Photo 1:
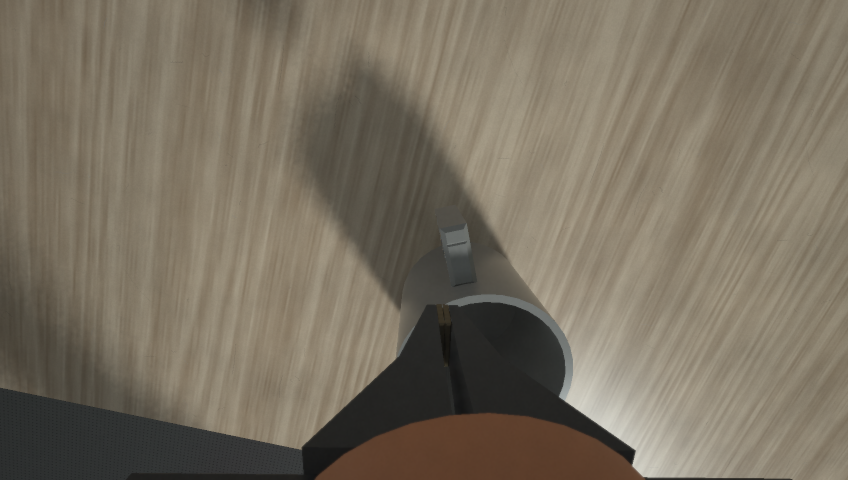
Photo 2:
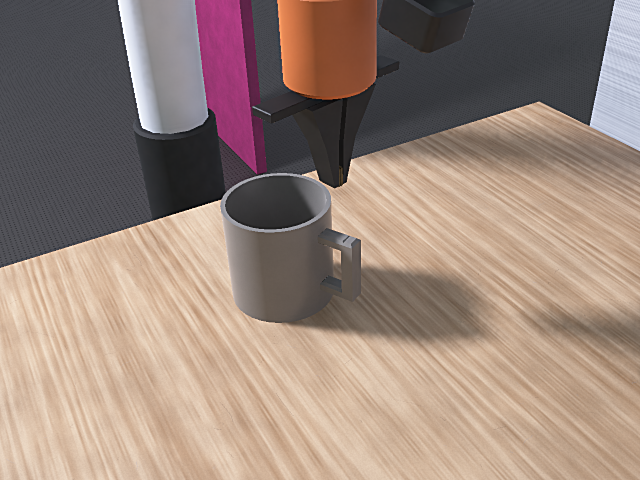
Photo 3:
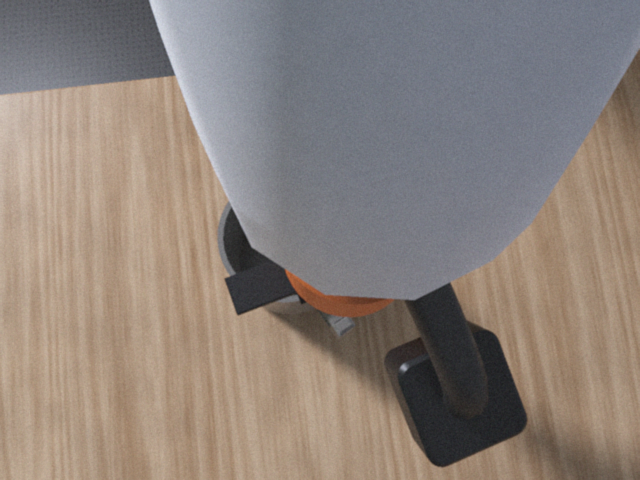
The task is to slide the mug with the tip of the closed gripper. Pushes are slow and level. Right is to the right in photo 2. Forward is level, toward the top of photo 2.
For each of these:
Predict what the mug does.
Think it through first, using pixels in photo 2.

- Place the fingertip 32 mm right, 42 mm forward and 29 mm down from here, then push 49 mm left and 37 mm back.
Center of mass: [286, 256]
Path: [374, 185] to [309, 213]
Looking along the push, its line passes 14 mm left of the center of mass.
Pushing on the left turns it clockwise.
Answer: It slides, and turns clockwise by about 10° (seen from above).
